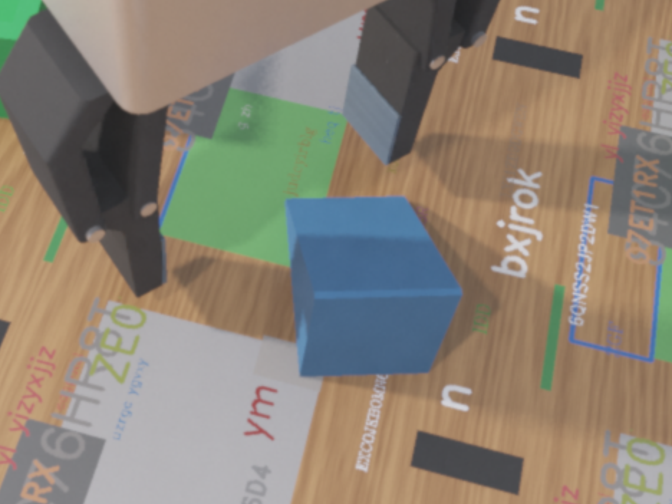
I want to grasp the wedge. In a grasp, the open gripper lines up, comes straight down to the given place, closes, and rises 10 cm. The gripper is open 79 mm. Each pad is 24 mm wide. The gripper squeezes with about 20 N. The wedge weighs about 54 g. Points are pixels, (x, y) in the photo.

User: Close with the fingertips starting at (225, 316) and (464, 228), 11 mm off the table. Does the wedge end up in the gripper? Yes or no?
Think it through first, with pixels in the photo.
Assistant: Way in: clear.
The fingers overlap it by 31 mm from their tips.
Width at the pads: 46 mm
Once gripped, the pads press on it head-on.
Weight: about 54 g
Center of mass: (363, 284), 7 mm horizontally from the middle of where it's gripped
The pads can hold that.
Answer: Yes
